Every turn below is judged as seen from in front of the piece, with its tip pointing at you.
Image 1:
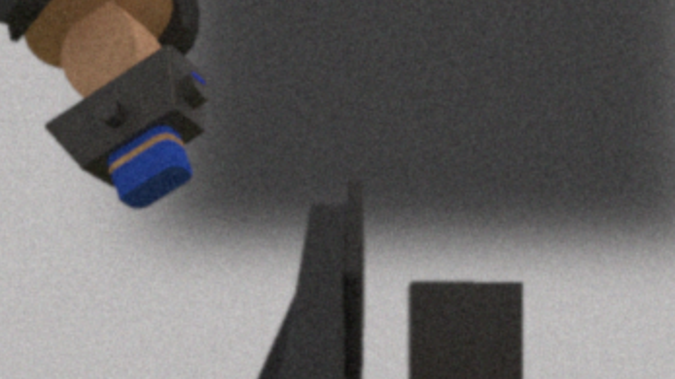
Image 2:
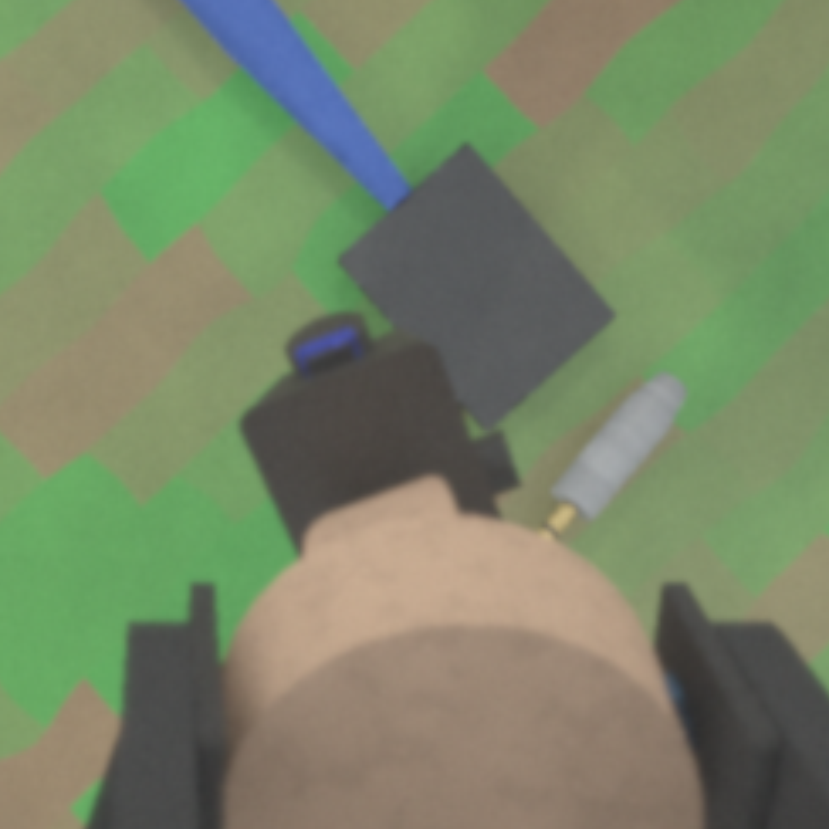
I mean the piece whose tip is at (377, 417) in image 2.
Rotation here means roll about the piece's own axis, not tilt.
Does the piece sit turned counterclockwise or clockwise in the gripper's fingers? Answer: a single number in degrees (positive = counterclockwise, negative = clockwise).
-24

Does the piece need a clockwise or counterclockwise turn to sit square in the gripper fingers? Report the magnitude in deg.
24° counterclockwise
